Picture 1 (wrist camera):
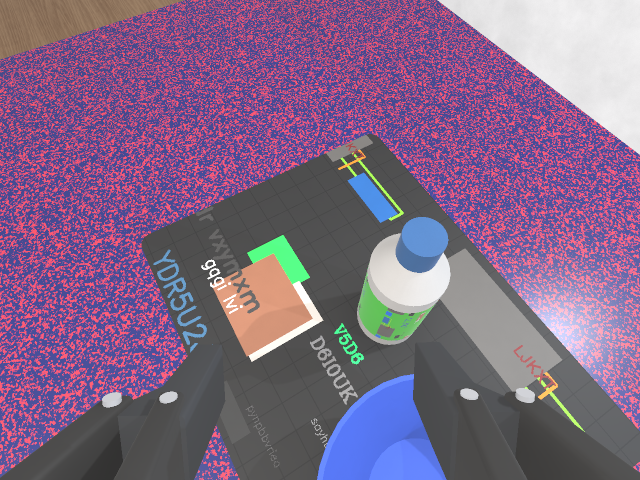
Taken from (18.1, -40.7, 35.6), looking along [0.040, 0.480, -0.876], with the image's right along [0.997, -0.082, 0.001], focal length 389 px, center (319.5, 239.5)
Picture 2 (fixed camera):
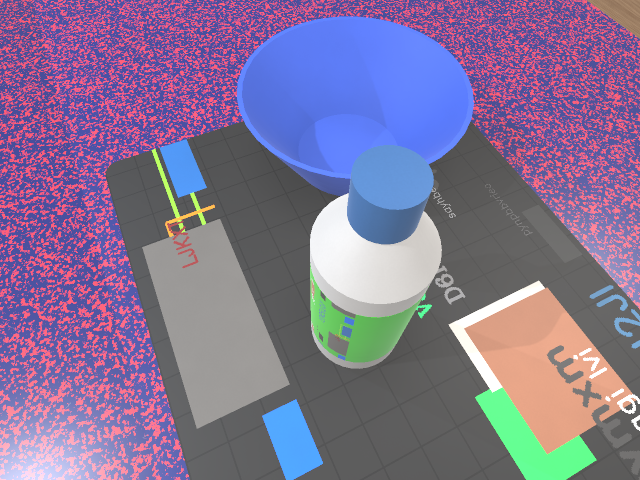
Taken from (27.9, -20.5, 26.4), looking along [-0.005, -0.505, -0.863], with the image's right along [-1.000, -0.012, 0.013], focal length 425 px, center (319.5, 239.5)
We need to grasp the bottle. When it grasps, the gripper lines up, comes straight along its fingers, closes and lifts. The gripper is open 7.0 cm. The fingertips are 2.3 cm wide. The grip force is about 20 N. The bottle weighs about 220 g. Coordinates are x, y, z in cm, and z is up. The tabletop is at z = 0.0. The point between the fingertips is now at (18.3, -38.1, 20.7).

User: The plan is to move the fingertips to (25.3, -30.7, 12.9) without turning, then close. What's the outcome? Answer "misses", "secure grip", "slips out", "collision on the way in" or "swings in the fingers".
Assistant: secure grip

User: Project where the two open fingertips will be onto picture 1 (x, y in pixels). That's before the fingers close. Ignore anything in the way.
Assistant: (364, 266) and (472, 265)

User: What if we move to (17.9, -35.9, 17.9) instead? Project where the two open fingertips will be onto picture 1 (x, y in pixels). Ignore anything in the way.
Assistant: (230, 334) and (382, 333)

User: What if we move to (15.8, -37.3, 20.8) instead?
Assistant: (157, 357) and (344, 355)

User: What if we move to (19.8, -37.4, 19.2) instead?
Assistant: (270, 359) and (440, 357)

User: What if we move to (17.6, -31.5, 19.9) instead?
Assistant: (219, 231) and (369, 230)

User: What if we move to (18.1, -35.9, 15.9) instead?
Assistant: (242, 344) and (380, 343)

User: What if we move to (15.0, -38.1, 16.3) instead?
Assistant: (174, 397) and (324, 395)

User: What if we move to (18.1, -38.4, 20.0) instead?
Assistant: (224, 384) and (407, 382)
